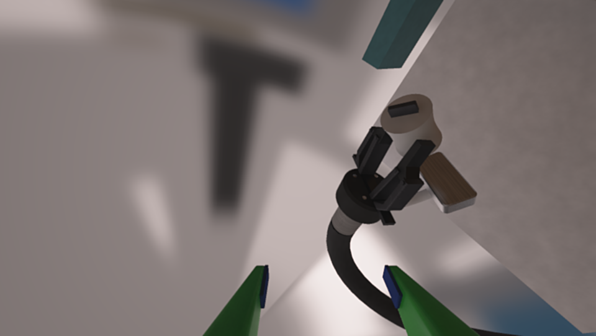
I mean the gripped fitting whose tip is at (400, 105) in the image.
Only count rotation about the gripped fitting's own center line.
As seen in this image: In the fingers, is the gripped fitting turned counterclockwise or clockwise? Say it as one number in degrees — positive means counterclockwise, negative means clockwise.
-32
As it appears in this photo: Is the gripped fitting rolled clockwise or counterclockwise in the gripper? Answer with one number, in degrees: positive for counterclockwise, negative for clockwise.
-32
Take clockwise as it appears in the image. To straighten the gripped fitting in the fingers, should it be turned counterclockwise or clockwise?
Counterclockwise
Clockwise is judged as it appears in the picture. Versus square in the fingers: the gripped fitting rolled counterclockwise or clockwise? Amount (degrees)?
32° clockwise
